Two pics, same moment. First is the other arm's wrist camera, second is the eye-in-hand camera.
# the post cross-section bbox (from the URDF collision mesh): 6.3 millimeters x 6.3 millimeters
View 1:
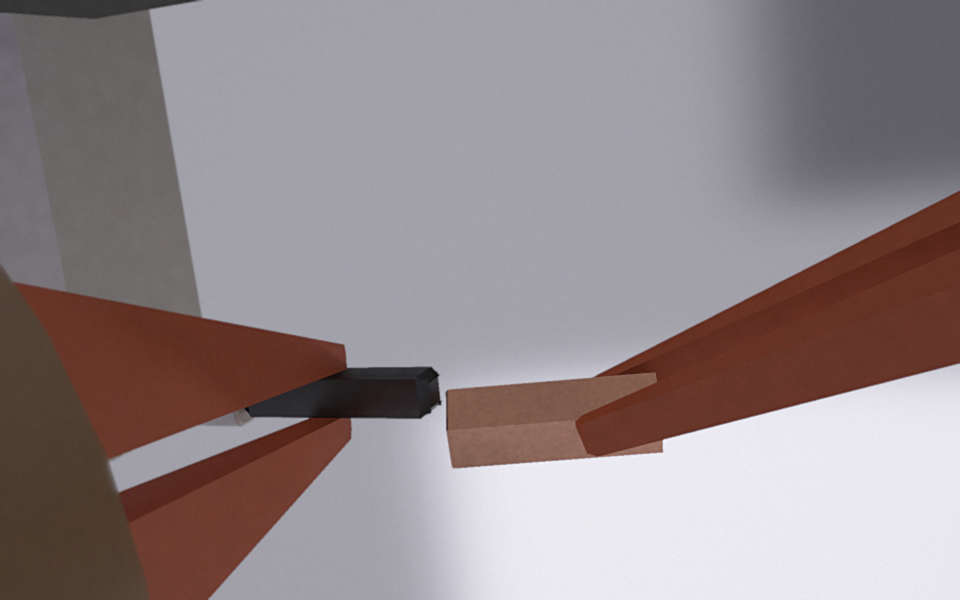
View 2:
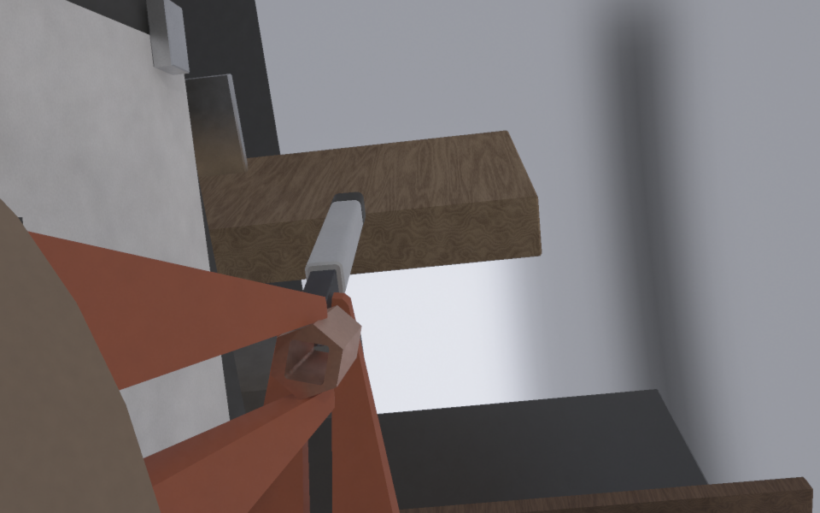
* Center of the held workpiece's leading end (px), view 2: (332, 336)
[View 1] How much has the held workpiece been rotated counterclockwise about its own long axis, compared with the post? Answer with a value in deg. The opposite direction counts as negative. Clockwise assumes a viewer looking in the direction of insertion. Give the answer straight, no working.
-15
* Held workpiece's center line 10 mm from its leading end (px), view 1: (519, 422)
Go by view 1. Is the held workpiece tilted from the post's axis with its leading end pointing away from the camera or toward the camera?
Toward
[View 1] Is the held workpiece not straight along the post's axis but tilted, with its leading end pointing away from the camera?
No
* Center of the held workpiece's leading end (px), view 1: (451, 428)
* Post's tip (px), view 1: (434, 392)
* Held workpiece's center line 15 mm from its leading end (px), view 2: (320, 348)
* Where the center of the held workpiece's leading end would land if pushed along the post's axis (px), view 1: (439, 427)
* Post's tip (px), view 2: (306, 335)
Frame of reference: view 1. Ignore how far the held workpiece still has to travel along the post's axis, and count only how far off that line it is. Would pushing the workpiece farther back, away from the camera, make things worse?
Yes
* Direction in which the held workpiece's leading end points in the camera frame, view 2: [0.04, -0.05, 1.00]
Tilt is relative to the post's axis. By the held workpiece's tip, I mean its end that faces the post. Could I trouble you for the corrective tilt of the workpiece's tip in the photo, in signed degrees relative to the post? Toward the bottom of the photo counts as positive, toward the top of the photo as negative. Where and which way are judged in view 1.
-5°
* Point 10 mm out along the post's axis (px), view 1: (499, 392)
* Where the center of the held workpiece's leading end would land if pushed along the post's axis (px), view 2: (333, 332)
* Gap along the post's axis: 1.9 mm
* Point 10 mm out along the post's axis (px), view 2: (299, 357)
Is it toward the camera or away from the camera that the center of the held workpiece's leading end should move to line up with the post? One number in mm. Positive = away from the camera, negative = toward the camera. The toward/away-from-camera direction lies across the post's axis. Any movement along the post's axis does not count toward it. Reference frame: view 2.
2.3
